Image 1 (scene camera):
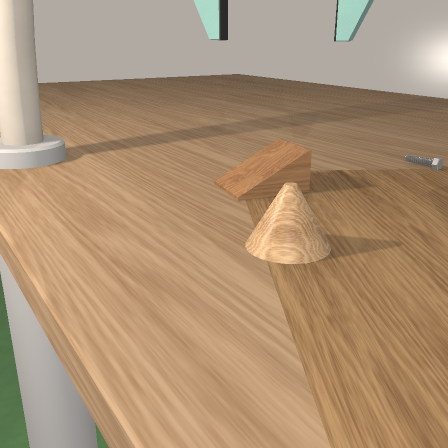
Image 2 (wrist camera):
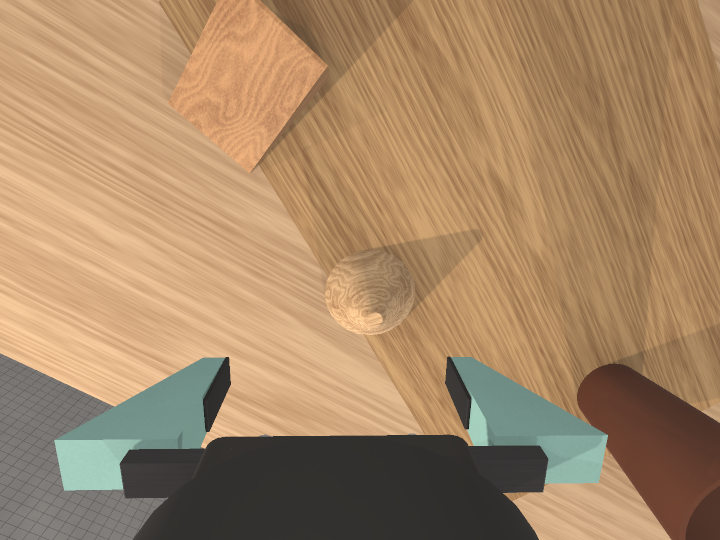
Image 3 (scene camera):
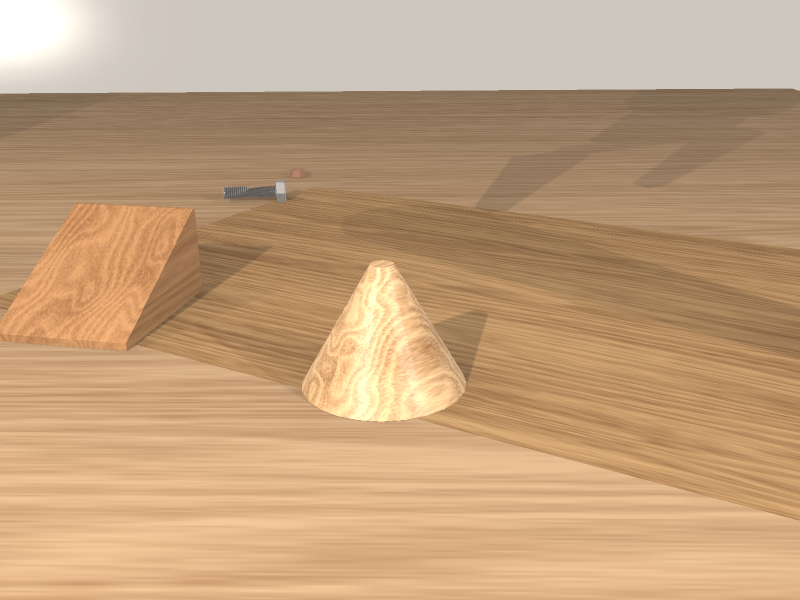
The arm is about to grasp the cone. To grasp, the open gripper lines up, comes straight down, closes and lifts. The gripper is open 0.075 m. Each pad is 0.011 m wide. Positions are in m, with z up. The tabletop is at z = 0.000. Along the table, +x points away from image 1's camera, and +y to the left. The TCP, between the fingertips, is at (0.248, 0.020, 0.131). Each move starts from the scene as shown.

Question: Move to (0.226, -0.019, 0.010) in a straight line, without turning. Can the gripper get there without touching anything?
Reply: No

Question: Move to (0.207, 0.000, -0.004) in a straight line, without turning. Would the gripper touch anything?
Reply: Yes.

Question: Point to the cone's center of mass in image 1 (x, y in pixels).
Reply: (288, 228)

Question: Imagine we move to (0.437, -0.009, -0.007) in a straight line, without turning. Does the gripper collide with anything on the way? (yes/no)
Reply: yes
